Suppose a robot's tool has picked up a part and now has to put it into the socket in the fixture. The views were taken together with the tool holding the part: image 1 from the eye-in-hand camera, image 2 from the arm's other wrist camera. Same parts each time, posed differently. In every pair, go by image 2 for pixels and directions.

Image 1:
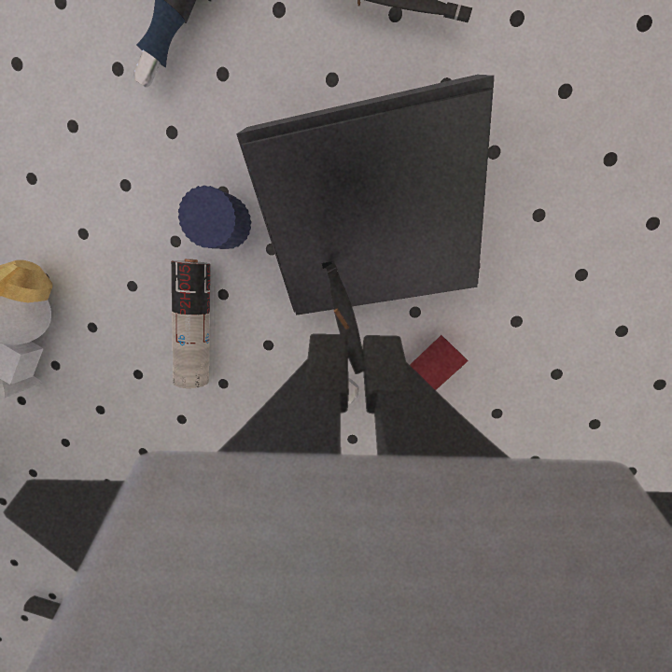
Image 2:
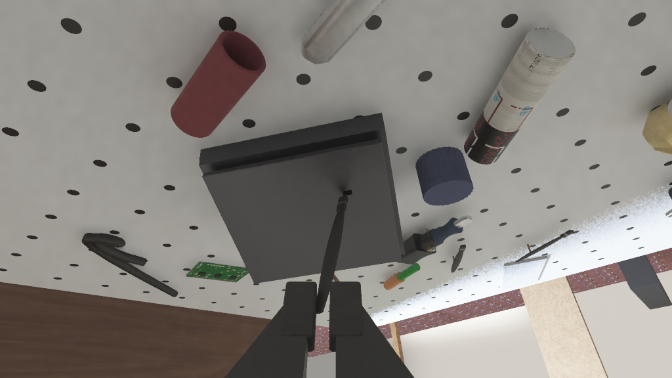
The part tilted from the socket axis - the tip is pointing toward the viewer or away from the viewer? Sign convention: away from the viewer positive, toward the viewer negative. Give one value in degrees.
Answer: -1.1
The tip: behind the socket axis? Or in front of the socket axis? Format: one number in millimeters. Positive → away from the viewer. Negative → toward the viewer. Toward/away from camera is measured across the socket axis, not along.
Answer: 0.7
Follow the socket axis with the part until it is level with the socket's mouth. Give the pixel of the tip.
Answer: [343, 194]

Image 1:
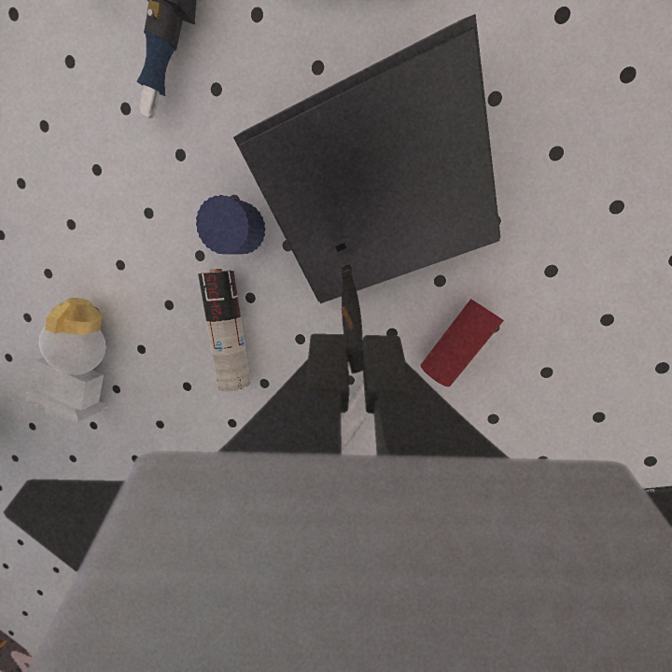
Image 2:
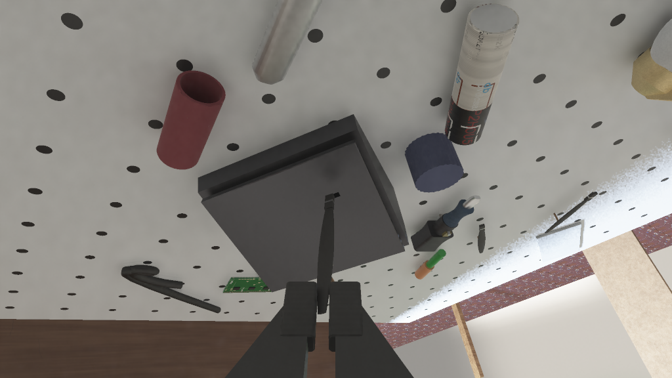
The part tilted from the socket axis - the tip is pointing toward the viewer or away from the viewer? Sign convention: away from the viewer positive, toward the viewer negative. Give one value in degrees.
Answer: -1.7
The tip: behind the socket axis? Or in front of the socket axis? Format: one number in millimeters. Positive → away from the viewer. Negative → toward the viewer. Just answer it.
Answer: -5.5
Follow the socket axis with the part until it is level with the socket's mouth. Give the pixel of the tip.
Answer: [330, 186]

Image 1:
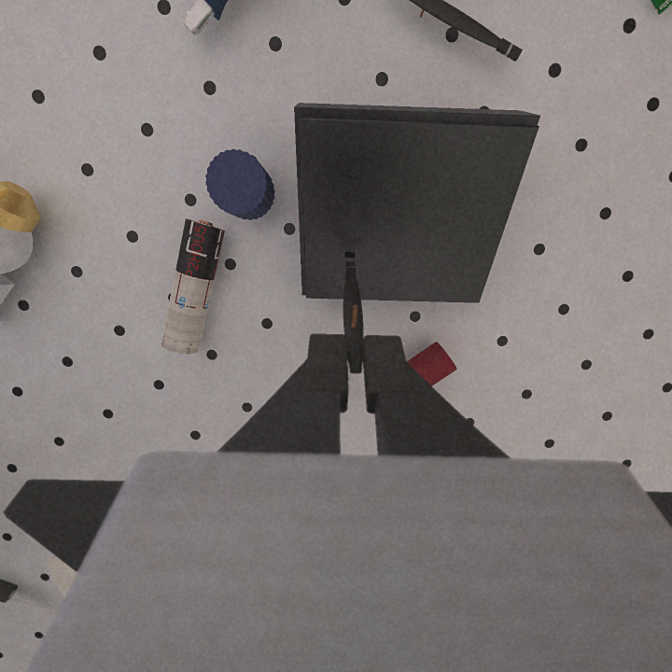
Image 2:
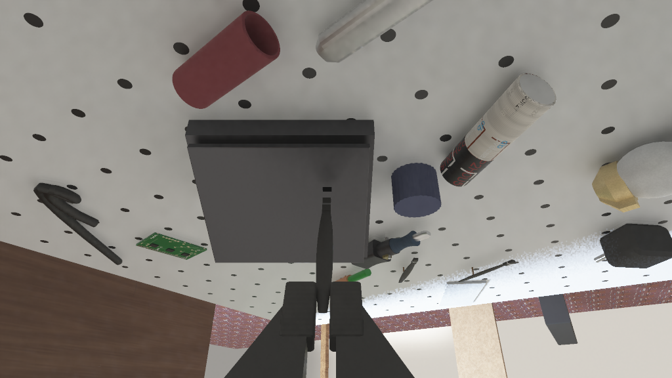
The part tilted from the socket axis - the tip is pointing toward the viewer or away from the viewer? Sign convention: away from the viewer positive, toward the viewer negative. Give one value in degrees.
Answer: 0.0
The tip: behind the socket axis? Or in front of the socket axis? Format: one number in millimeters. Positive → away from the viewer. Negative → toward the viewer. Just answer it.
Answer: 0.0
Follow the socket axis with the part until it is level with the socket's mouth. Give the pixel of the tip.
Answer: [327, 189]
